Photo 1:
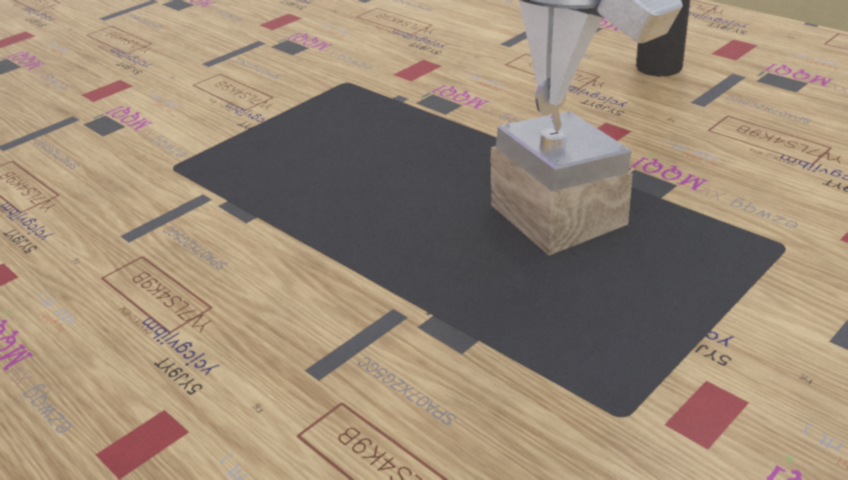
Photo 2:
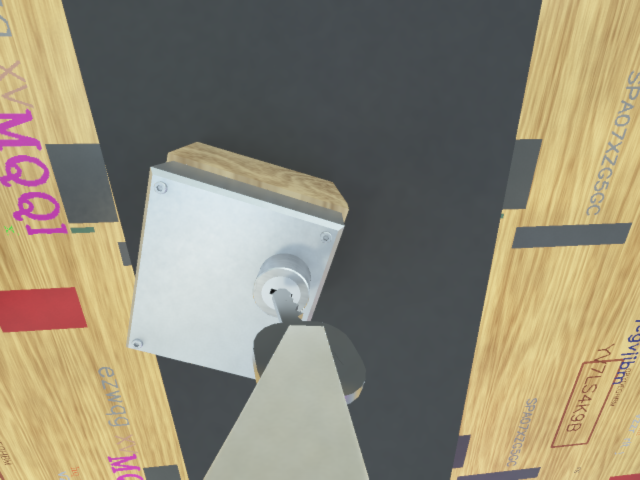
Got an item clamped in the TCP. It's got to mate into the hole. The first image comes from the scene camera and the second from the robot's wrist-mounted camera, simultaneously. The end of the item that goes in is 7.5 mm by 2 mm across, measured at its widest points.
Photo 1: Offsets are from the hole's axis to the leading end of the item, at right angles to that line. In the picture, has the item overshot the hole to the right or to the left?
It has overshot to the right.
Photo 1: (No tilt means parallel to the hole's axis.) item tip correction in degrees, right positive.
-15
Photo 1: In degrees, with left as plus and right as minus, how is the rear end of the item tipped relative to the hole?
+15°
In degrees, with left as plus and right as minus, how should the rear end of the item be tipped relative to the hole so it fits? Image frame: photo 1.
-15°
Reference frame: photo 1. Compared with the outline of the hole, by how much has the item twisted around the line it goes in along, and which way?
Anticlockwise, 7°.
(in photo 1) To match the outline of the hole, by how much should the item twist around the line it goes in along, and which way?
Clockwise, 7°.
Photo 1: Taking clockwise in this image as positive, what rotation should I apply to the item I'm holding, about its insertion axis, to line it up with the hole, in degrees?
+7°
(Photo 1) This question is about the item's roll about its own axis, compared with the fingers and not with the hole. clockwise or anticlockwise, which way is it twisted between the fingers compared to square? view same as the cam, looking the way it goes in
clockwise
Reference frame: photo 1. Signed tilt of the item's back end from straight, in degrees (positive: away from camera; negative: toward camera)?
-12°
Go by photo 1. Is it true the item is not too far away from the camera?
Yes
